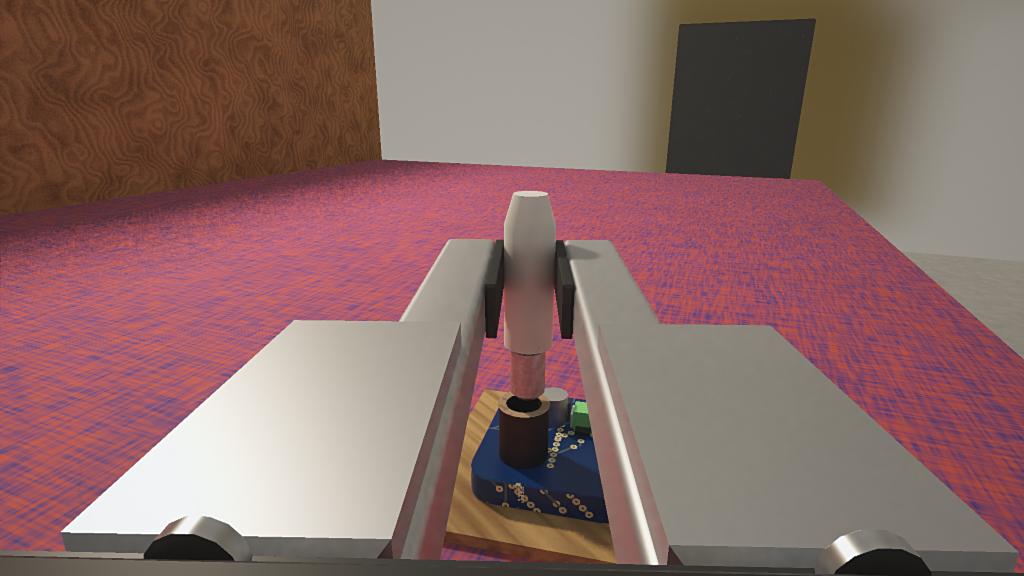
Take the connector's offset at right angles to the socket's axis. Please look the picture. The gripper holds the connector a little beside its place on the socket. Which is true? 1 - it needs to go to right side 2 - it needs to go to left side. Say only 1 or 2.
2
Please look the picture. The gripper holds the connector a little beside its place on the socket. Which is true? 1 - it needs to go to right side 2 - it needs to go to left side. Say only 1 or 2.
2
